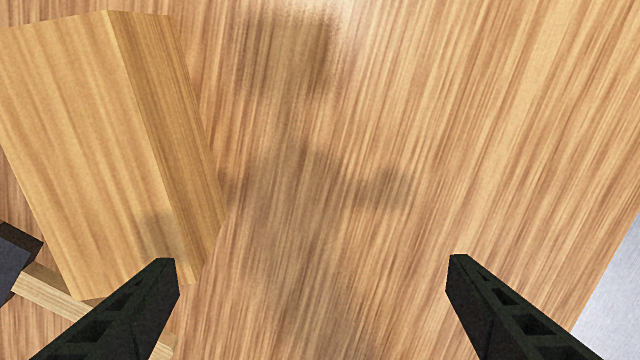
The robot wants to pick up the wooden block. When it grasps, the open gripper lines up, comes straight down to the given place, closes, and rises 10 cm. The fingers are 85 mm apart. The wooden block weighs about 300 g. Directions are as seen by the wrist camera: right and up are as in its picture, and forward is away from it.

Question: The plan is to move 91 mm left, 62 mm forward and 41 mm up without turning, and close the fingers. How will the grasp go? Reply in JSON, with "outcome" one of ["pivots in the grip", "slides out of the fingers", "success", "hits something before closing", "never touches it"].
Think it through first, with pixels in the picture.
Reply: Open fingertips: [29, 156] and [212, 155]
Their height above the table: 48 mm
Way in: clear.
The fingers overlap it by 26 mm from their tips.
Width at the pads: 60 mm
Once gripped, the pads press on it about 10° from head-on.
Weight: about 300 g
Center of mass: [126, 149], 3 mm horizontally from the middle of where it's gripped
The pads can hold that.
Answer: {"outcome": "success"}
